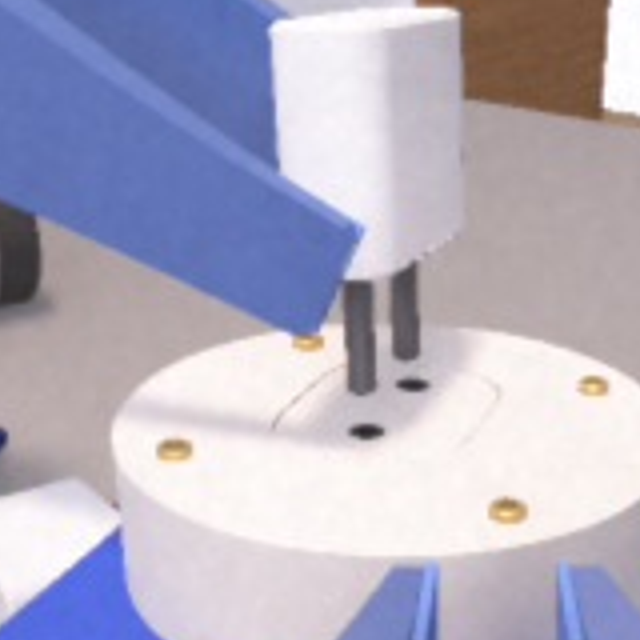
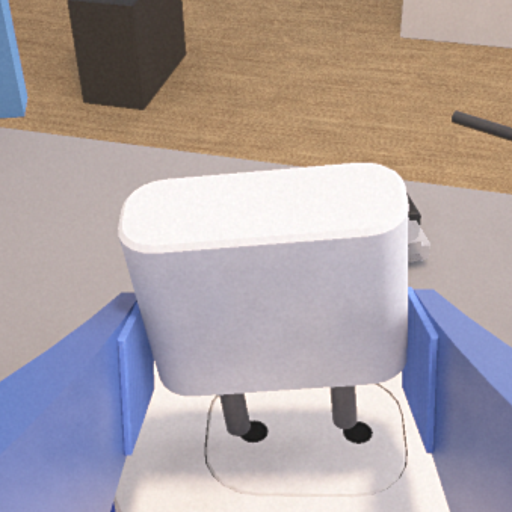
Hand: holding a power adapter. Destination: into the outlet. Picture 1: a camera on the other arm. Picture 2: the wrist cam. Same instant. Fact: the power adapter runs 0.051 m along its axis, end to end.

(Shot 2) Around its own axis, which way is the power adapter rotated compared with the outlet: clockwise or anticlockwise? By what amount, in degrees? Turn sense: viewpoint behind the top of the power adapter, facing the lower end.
1 degree anticlockwise

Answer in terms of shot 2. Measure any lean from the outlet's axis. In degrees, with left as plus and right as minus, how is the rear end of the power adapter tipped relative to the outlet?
+5°

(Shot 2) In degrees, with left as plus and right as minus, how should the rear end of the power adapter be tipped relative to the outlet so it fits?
-5°

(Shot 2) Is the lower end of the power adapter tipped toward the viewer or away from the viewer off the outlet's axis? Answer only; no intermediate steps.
away

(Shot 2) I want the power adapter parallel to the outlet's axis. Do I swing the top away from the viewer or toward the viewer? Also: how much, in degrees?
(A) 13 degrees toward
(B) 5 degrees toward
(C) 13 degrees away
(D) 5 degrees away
D

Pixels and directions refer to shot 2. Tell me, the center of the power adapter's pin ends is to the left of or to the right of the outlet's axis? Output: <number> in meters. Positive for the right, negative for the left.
-0.002

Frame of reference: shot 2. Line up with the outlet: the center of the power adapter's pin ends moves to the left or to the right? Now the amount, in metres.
0.002 m right

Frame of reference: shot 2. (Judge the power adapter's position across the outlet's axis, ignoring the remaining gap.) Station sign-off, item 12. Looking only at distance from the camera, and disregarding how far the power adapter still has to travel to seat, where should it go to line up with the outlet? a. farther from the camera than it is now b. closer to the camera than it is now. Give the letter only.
a

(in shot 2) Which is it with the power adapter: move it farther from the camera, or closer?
Move it farther from the camera, 2 mm.

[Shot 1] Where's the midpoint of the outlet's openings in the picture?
(390, 407)

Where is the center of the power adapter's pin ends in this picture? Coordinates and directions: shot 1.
(385, 374)

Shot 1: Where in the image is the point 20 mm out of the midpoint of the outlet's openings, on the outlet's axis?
(391, 278)

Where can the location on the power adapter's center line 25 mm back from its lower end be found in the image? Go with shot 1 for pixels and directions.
(378, 205)

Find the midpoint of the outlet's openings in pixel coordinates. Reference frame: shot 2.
(305, 431)

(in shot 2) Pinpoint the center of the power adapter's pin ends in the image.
(291, 424)

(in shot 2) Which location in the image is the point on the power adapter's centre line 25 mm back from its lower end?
(278, 328)

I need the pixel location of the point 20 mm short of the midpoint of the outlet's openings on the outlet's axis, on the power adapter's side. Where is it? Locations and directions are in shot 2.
(306, 352)

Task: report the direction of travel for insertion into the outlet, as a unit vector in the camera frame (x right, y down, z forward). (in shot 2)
[0.02, 0.77, 0.64]

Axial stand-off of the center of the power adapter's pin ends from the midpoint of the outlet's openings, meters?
0.004 m

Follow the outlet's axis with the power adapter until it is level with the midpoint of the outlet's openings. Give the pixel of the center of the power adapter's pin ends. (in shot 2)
(291, 439)

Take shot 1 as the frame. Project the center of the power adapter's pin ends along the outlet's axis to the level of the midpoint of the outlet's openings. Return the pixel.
(385, 399)
